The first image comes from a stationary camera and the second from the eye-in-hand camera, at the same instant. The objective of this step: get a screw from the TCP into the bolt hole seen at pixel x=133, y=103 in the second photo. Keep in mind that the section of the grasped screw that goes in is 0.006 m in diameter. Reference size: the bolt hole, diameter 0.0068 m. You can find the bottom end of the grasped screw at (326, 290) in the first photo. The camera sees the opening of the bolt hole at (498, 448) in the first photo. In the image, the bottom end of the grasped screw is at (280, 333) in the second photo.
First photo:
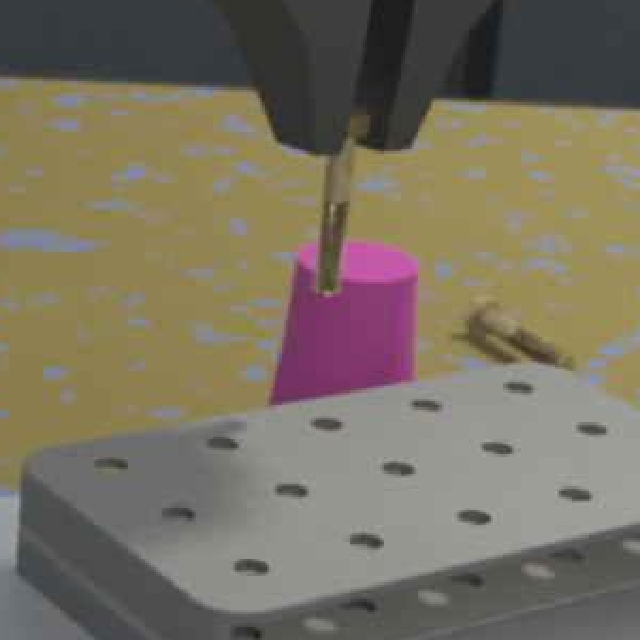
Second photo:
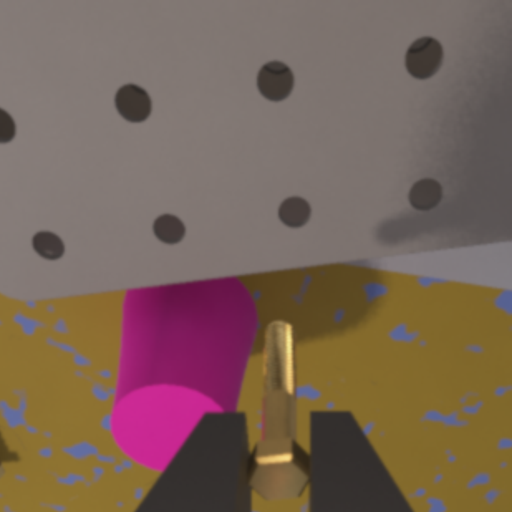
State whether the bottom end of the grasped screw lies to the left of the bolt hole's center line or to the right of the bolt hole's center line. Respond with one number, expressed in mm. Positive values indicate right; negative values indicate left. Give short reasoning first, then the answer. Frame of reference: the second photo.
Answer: Tip at (280, 333), bolt hole at (133, 103)
Gap along the axis ≈ 25.9 mm
Pushed straight in, it lands at (282, 261)
Its miss has a component of 171.8 px right
Scale that way ≈ 5.06 px/mm
Offset = 171.8 / 5.06 = 34.0 mm
Answer: 34.0

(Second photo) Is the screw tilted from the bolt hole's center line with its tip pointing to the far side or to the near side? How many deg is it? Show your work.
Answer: Tip at (280, 333)
30 mm back along its center line: (279, 435)
If it were straight, that would be at (277, 441)
The difference has a component of 5.8 px to the near side
At about 4.45 px/mm, that's 5.8 / 4.45 = 1.3 mm
Its back end leans asin(1.3 / 30) = 2° that way, so its tip points to the far side
Answer: 2° to the far side

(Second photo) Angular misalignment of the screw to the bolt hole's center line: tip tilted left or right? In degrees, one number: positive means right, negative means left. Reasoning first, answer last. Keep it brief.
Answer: Tip at (280, 333)
30 mm back along its center line: (279, 435)
If it were straight, that would be at (277, 441)
The difference has a component of 0.0 px left
At about 6.0 px/mm, that's 0.0 / 6.0 = 0.0 mm
Its back end leans asin(0.0 / 30) = 0° that way
Answer: 0

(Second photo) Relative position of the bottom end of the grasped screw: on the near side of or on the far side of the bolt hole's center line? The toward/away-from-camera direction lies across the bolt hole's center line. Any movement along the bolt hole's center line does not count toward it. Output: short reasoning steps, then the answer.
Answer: The second photo: tip at (280, 333), bolt hole at (133, 103)
The first photo: tip at (326, 290), bolt hole at (498, 448)
Let g be the gap along the axis, d the offset away from the second photo's camera, and s the offset to the right in the second photo
s ≈ 34.0 mm
In the second photo it looks 23.6 mm out along the axis: 0.39 g + 0.88 d - 0.26 s = 23.6
In the first photo it looks 28.5 mm out along the axis: 0.92 g + 0.36 d - 0.13 s = 28.5
Solving: g = 25.8 mm, d = 25.4 mm
Answer: far side
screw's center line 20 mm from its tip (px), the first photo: (336, 202)
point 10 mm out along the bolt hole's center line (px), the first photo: (503, 404)
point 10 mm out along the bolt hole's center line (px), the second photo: (124, 125)
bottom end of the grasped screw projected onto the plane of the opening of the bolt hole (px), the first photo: (314, 402)
